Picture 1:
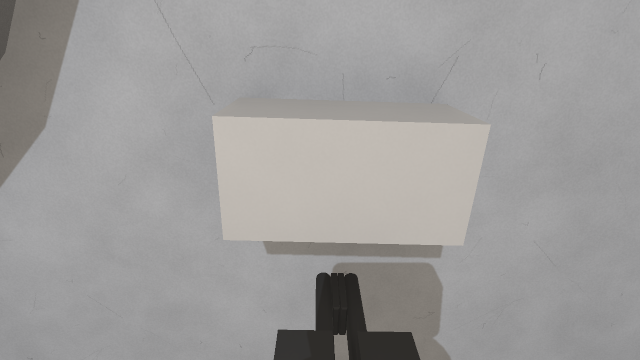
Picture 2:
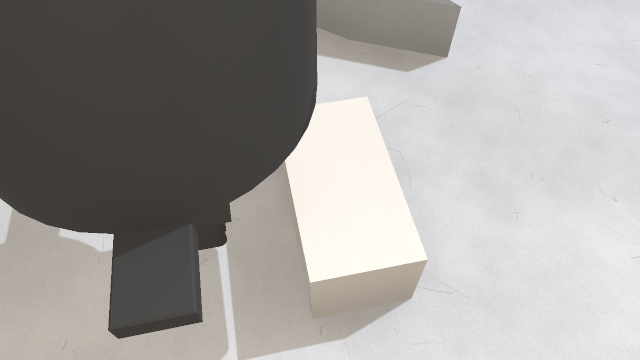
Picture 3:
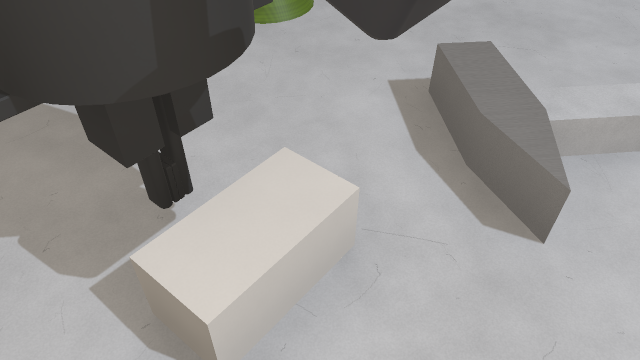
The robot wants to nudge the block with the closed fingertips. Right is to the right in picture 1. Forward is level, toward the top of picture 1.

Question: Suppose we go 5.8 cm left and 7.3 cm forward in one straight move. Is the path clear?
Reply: No.
